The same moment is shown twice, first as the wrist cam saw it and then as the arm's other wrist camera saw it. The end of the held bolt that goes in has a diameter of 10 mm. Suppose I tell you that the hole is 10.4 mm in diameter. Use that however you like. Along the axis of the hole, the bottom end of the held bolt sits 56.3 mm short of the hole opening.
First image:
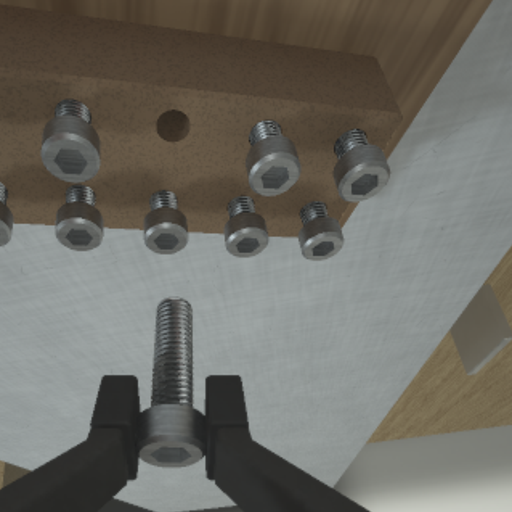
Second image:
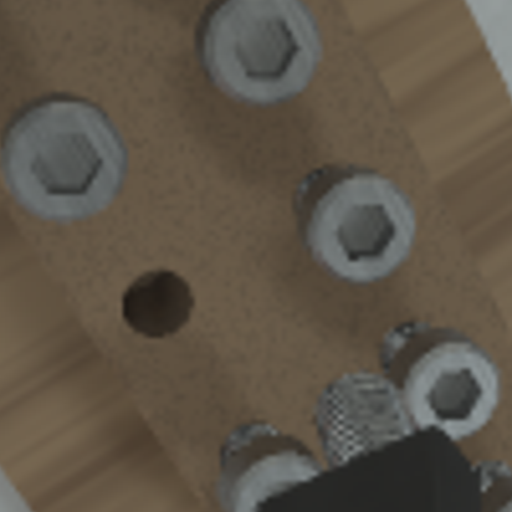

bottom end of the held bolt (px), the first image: (174, 308)
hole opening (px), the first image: (173, 126)
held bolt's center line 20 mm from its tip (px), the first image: (173, 368)
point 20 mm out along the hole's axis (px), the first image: (177, 173)
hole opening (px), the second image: (158, 303)
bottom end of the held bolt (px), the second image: (356, 408)
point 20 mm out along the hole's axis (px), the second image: (183, 349)
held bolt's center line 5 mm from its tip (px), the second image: (365, 433)
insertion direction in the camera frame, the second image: [-0.34, -0.24, 0.91]
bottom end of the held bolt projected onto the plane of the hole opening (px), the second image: (242, 265)
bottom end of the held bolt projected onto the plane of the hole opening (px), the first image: (162, 163)
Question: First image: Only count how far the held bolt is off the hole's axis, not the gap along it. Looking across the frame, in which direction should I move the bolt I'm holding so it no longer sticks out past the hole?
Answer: To the right.
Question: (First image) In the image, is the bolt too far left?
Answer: Yes
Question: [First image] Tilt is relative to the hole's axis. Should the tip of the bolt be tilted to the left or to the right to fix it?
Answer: The tip should be tilted to the left.
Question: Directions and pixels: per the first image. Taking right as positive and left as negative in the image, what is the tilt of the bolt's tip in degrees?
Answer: 4°
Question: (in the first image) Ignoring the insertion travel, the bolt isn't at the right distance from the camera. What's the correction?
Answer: Bring it closer to the camera.
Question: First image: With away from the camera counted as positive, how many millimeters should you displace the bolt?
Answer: -13 mm
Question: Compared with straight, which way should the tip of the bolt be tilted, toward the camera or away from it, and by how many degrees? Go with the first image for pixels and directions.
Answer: Toward the camera, 11°
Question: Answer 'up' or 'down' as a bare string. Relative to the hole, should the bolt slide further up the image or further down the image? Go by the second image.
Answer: down
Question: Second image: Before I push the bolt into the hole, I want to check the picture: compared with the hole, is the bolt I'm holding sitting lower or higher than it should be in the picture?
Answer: higher
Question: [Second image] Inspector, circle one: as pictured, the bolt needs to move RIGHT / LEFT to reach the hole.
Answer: Left
